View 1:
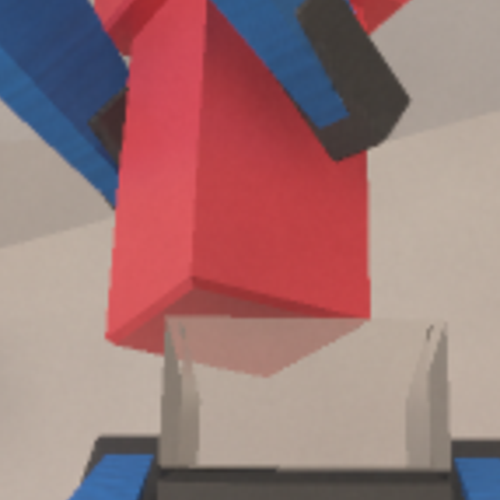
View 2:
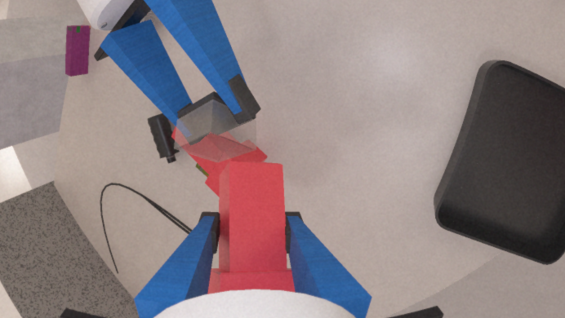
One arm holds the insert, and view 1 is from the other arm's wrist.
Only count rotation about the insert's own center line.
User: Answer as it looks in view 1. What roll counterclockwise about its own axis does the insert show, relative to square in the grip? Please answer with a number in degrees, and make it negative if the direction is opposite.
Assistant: 16
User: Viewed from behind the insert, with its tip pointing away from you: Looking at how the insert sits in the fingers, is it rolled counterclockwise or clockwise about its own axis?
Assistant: clockwise
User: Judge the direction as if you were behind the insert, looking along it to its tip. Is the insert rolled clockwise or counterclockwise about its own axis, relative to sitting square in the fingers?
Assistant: clockwise
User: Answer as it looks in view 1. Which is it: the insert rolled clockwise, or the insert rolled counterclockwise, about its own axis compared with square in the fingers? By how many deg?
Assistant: 16 degrees counterclockwise
